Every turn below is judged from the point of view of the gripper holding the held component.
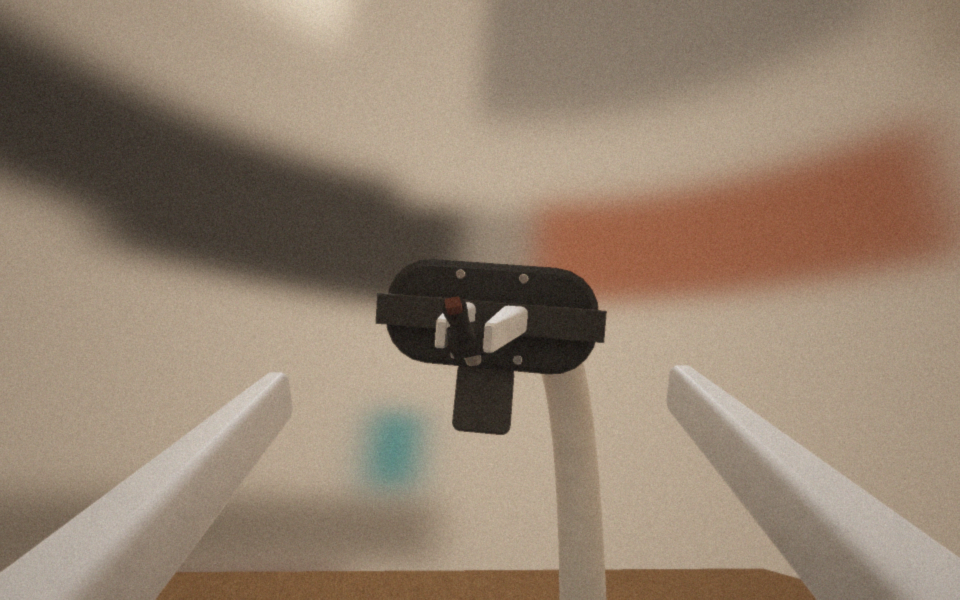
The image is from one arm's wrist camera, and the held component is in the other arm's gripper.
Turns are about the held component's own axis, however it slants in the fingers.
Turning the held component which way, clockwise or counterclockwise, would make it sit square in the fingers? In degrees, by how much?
17.6° counterclockwise
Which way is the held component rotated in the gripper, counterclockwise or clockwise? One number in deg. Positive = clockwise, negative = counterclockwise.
17.6
